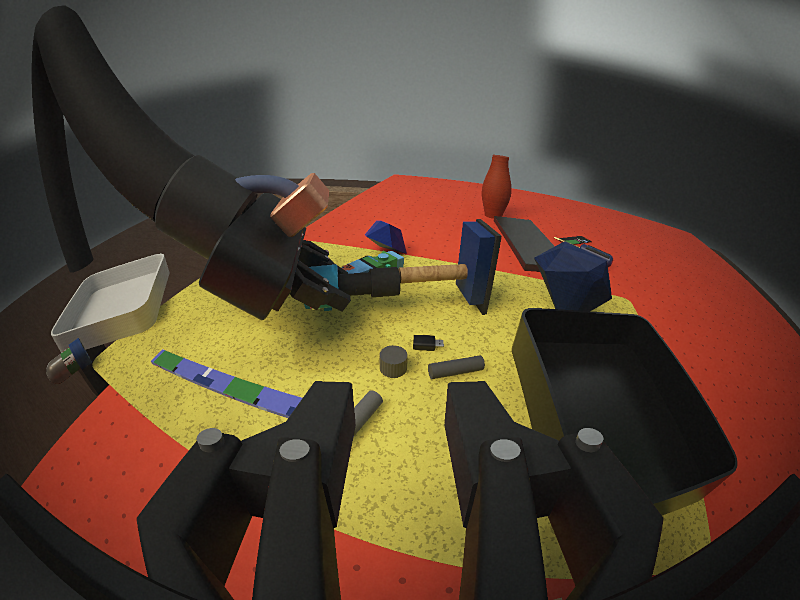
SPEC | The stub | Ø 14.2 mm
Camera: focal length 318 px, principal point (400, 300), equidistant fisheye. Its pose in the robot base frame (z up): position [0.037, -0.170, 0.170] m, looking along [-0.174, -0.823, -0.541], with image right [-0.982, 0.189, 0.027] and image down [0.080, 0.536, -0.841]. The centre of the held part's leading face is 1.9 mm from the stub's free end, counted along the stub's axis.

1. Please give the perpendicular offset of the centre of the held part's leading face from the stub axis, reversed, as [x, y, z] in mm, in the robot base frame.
[0.0, -1.3, 4.7]
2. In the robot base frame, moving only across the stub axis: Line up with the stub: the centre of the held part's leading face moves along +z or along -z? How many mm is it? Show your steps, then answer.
Move down in the image ≈ -4.8 mm, along [0.00, 0.49, -0.87]
Move farther from the camera ≈ -1.2 mm, along [0.00, -0.87, -0.49]
z: -4.8 × -0.87 + -1.2 × -0.49 = 4.8 mm
So: 4.8 mm +z
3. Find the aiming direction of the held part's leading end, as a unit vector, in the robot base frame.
[-1.00, 0.00, 0.00]
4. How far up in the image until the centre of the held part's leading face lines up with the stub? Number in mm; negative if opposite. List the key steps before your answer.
Leading end at (397, 281), stub at (399, 275)
Gap along the axis ≈ 1.9 mm
Pushed straight on, it lands at (399, 281)
Its miss has a component of 5.4 px down in the image
Scale that way ≈ 1.12 px/mm
Offset = 5.4 / 1.12 = 4.8 mm
So: 4.8
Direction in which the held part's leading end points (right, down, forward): [0.98, -0.08, 0.17]
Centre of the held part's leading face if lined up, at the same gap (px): (397, 275)
